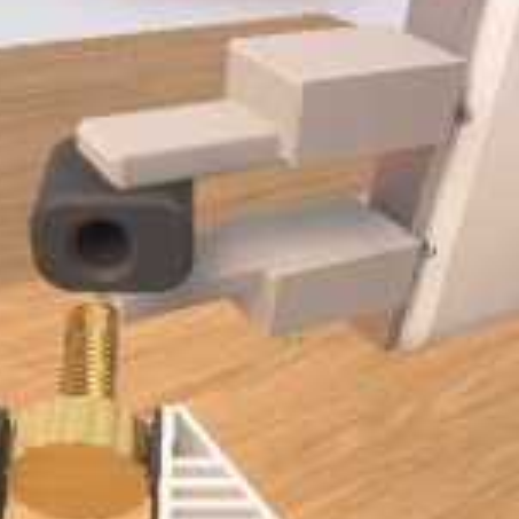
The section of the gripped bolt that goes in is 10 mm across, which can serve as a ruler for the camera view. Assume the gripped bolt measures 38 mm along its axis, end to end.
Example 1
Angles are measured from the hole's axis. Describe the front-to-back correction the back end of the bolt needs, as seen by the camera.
Leaning toward the camera

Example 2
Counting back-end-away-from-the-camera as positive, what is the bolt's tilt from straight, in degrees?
11 degrees

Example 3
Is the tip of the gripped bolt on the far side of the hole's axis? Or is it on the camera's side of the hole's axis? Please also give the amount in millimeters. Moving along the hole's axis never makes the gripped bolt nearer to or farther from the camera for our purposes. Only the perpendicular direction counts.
Far side, 2.0 mm

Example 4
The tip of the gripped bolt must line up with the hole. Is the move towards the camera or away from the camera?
Towards

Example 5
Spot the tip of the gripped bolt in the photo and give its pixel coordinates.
(93, 315)

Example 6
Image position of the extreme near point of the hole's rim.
(105, 225)

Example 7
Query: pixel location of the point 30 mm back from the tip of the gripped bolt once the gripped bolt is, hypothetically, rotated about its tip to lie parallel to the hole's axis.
(78, 420)
